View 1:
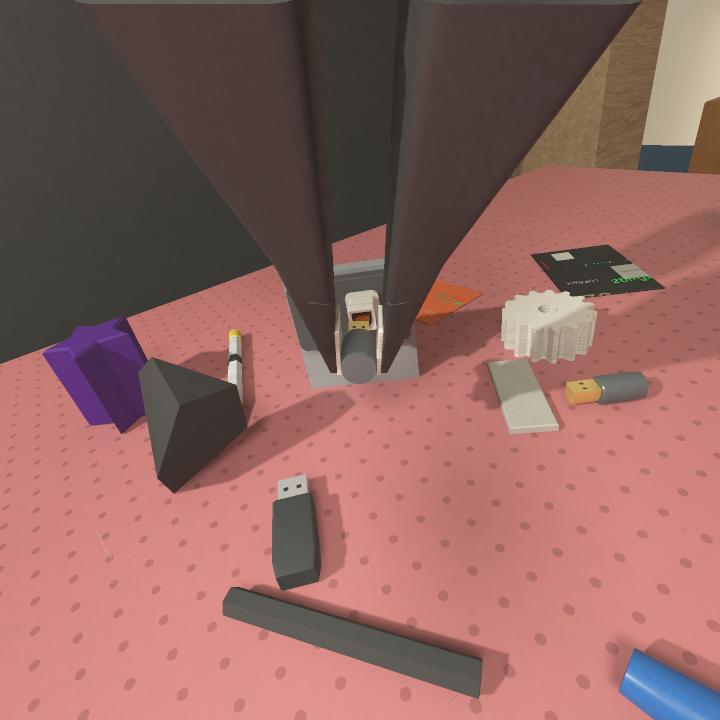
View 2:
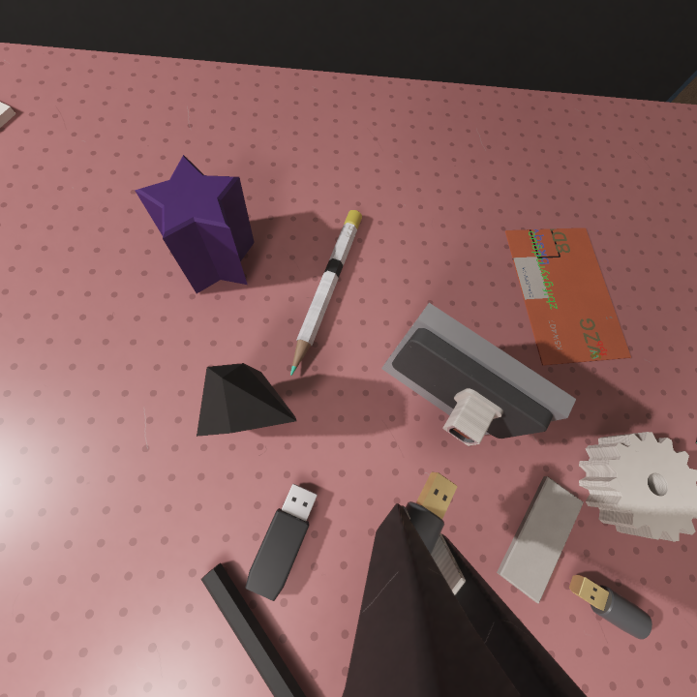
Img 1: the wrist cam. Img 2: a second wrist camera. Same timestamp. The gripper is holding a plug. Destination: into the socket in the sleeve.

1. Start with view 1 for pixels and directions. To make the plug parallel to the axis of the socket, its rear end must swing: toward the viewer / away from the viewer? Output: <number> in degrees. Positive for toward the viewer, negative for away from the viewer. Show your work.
Leading end at [358, 328]
30 mm back along its center line: [358, 368]
If it were straight, that would be at [355, 372]
The difference has a component of 4.2 px toward the viewer
At about 2.41 px/mm, that's 4.2 / 2.41 = 1.7 mm
Its rear end leans asin(1.7 / 30) = 3° that way, so its leading end points away from the viewer
Final answer: -3
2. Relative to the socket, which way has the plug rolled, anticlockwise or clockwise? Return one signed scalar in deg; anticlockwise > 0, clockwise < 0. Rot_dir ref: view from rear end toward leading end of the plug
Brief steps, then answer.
Across its leading end, its midline runs from [348, 328] to [368, 328]
Matched to the socket, that would run from [349, 330] to [368, 327]
So it's rolled about 9° clockwise
Final answer: -9
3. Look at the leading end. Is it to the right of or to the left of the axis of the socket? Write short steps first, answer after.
Leading end at [358, 328], socket at [362, 320]
Gap along the axis ≈ 17.8 mm
Pushed straight in, it lands at [360, 308]
Its miss has a component of 3.0 px to the left
Scale that way ≈ 2.29 px/mm
Offset = 3.0 / 2.29 = 1.3 mm
Final answer: left
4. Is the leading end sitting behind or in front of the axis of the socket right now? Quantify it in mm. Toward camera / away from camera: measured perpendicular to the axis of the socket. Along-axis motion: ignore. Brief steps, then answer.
View 1: leading end at [358, 328], socket at [362, 320]
View 2: leading end at [442, 478], socket at [460, 435]
Let g be the gap along the axis, d the offset away from view 1's camera, and s the offset to the right in view 1
s ≈ -1.3 mm
In view 1 it looks 3.4 mm out along the axis: 0.48 g + 0.88 d + 0.01 s = 3.4
In view 2 it looks 15.4 mm out along the axis: 0.96 g + 0.25 d + 0.14 s = 15.4
Solving: g = 17.7 mm, d = -5.8 mm
Final answer: 5.8 mm in front
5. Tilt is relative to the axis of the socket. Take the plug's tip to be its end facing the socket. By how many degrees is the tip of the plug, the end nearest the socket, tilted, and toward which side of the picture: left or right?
2° to the left
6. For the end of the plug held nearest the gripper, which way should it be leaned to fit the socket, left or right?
left
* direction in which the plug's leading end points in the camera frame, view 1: [0.00, -0.51, 0.86]
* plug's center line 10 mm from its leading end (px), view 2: [429, 505]
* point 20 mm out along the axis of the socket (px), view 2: [433, 483]
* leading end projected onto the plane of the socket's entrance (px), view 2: [466, 434]
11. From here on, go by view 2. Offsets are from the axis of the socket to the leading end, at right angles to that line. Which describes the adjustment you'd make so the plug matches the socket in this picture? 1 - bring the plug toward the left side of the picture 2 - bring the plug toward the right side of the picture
1
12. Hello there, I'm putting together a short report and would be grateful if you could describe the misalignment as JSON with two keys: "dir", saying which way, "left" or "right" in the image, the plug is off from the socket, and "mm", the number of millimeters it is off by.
{"dir": "right", "mm": 1.6}
